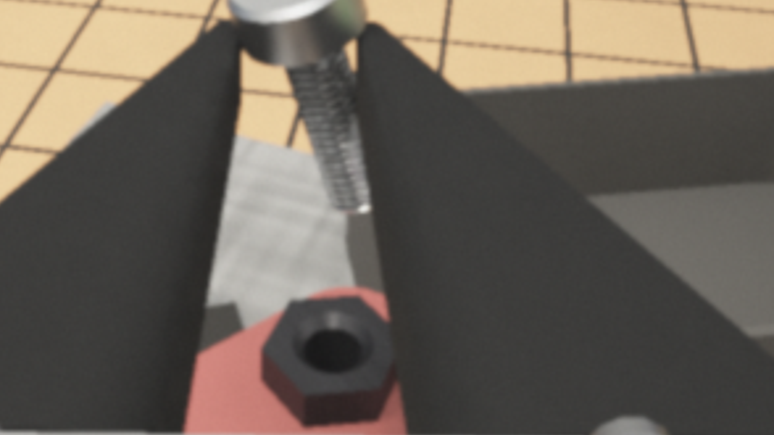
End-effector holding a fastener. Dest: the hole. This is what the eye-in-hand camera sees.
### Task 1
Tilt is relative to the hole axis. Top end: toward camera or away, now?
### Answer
toward

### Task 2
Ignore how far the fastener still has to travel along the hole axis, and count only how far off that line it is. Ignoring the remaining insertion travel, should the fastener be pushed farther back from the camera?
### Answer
Yes.

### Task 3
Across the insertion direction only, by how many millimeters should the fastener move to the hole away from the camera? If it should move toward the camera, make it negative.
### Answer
+3.4 mm

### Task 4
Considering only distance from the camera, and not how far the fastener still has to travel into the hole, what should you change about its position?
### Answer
Move it farther from the camera

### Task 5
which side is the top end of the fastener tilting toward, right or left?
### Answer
left

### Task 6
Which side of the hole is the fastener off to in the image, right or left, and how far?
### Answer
Right, 3.4 mm

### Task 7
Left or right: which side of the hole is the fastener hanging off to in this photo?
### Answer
right
